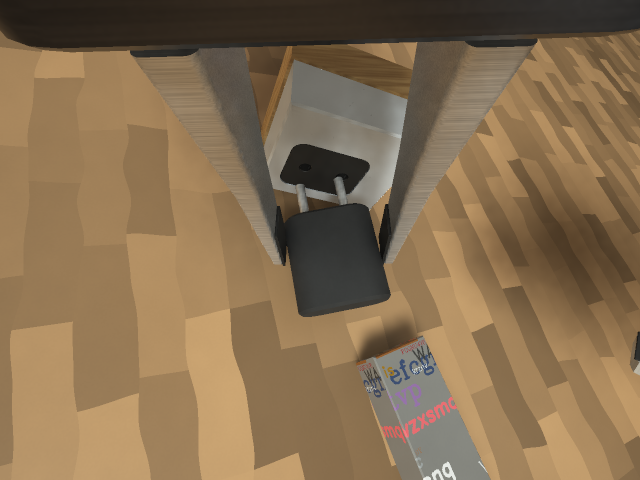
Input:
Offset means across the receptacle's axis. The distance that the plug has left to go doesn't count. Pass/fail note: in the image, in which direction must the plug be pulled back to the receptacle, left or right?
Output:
Right

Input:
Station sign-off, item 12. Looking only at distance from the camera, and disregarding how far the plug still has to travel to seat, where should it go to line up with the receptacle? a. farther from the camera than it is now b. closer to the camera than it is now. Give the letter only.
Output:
b

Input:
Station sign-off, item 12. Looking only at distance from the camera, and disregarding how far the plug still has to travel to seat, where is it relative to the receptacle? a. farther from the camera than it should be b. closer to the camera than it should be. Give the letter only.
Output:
a

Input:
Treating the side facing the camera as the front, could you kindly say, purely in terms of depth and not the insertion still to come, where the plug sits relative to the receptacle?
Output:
Behind it

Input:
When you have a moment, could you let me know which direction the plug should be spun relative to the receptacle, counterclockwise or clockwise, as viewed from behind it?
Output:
Clockwise

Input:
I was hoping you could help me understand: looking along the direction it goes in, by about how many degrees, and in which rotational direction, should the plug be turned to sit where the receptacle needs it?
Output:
23° clockwise

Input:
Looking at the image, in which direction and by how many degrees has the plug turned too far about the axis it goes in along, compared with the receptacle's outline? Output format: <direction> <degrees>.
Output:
counterclockwise 23

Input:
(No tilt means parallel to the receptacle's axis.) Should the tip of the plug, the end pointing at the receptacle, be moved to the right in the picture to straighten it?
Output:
Yes

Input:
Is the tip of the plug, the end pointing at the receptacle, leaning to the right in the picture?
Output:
No

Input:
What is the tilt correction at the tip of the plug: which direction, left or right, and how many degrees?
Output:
Right, 12°

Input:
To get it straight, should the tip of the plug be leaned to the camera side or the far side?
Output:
Lean it 9° to the far side.

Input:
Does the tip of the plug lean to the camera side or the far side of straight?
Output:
It leans to the camera side, by 9°.
